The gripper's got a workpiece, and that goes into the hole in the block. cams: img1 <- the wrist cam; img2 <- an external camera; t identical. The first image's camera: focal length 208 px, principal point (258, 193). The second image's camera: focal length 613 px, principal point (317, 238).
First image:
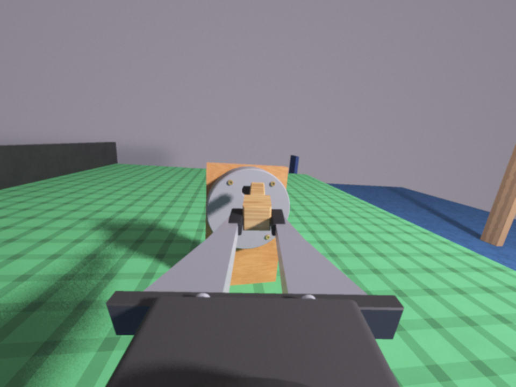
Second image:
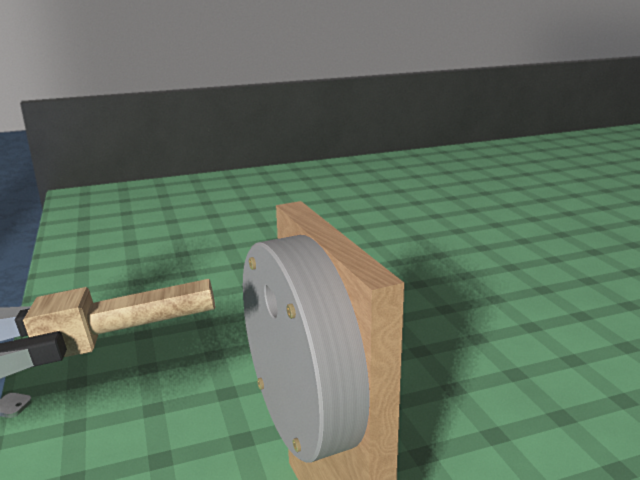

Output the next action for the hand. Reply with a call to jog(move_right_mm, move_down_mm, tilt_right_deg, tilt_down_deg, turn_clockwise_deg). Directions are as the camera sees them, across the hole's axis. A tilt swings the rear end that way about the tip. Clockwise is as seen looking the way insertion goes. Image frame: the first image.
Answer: jog(-3.8, 10.4, 13, -6, 4)
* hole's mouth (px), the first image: (248, 190)
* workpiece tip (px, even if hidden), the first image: (257, 186)
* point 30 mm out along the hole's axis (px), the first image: (254, 198)
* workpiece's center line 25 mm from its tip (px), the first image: (257, 195)
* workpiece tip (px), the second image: (212, 292)
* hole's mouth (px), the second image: (270, 300)
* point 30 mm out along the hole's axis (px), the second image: (199, 316)
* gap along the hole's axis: 24.6 mm
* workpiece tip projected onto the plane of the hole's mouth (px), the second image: (271, 279)
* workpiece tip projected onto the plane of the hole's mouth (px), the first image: (252, 180)
